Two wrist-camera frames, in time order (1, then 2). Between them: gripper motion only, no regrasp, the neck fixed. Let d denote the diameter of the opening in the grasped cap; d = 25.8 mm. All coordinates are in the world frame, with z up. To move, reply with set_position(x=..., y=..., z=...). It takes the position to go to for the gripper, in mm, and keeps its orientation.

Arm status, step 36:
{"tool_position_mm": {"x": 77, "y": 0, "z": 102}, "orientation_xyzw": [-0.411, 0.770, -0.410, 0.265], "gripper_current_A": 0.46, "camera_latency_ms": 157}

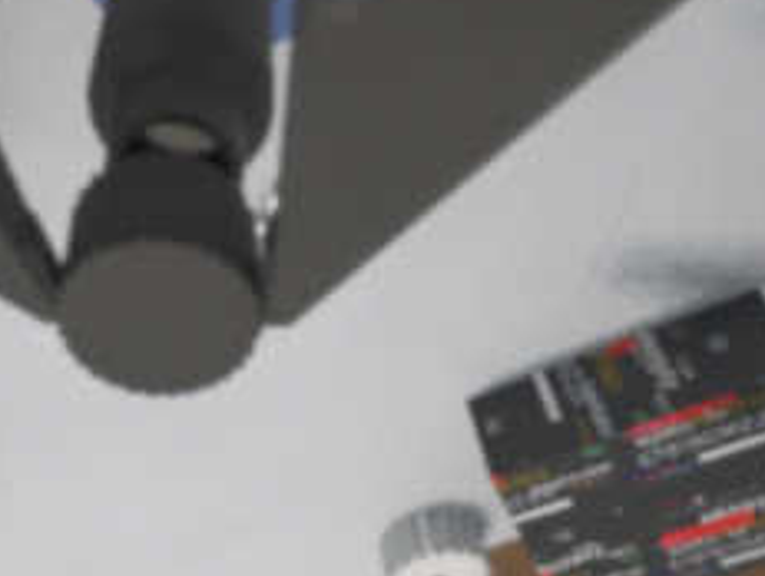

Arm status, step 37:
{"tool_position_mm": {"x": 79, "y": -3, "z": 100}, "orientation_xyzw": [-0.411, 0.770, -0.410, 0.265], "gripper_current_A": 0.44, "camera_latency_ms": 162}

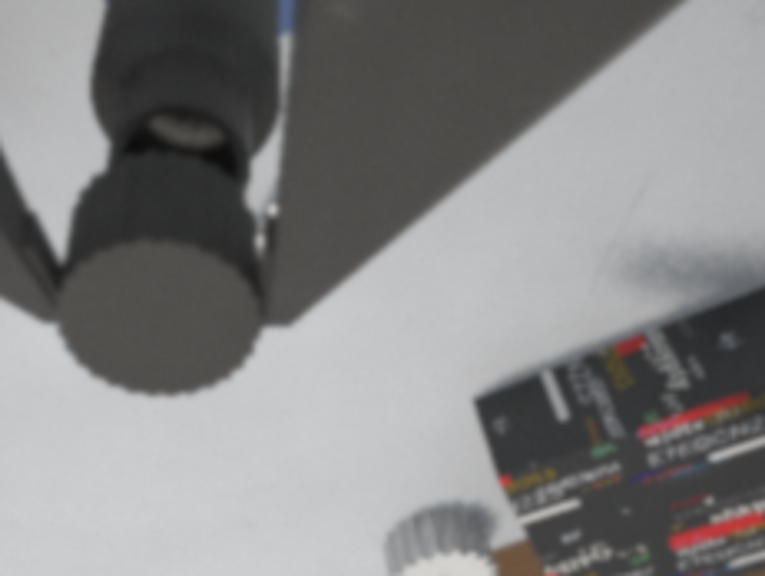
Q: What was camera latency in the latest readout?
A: 162 ms

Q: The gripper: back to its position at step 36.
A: set_position(x=77, y=0, z=102)
